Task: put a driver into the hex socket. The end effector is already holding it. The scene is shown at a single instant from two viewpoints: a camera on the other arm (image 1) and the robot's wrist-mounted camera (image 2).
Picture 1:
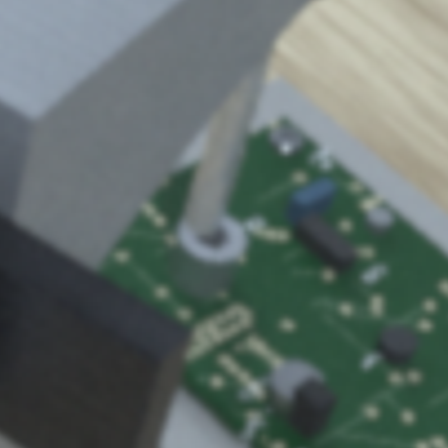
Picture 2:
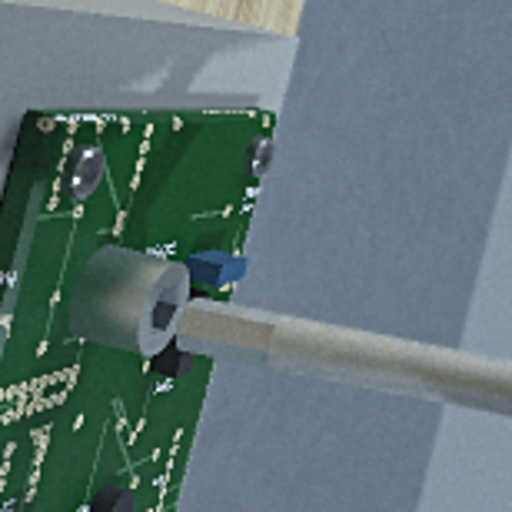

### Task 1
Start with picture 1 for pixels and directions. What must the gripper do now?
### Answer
Swing the driver's rear end 3.7 degrees toward the viewer, pivoting on its tip. Roll it 11.9 degrees clockwise, as seen from its rear end. Move the driver 0.2 cm to the right and 0.3 cm away from the viewer. Then slide it straight in.
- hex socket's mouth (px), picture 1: [212, 236]
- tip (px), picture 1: [201, 225]
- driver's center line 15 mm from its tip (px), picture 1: [225, 143]
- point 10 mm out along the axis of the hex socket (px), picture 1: [228, 186]
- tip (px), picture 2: [184, 322]
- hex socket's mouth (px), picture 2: [164, 309]
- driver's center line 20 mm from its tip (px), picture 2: [372, 360]
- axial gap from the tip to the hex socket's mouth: 0.4 cm
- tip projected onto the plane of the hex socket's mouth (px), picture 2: [149, 313]
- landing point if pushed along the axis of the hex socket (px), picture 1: [195, 244]
